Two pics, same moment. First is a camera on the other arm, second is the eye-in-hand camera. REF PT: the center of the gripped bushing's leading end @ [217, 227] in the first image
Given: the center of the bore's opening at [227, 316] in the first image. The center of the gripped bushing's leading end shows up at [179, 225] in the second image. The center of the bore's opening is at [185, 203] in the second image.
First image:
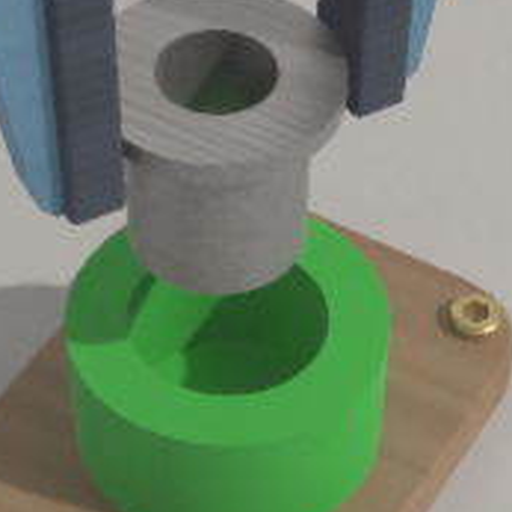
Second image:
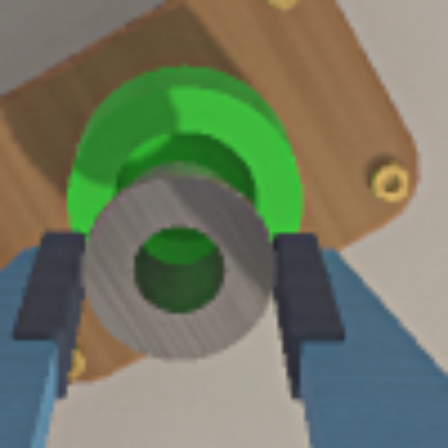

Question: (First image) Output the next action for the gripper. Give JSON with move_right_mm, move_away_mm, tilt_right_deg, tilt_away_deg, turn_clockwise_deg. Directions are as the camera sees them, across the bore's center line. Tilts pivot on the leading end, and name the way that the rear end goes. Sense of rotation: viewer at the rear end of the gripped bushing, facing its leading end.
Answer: {"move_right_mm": 0.8, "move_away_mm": 0.0, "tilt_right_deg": 0, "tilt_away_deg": 0, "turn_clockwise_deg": 0}
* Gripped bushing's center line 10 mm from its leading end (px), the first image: [217, 140]
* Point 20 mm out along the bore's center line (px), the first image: [227, 152]
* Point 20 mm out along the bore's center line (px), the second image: [185, 251]
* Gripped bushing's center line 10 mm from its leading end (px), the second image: [179, 250]
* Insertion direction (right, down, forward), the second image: [0.00, -0.21, 0.98]
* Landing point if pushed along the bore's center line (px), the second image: [179, 199]
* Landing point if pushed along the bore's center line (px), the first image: [218, 316]
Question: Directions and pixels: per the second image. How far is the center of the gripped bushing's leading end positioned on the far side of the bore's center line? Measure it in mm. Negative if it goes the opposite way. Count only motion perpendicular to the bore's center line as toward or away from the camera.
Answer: -0.4
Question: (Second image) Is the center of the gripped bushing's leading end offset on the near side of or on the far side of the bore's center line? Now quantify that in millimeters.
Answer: 0.4 mm to the near side
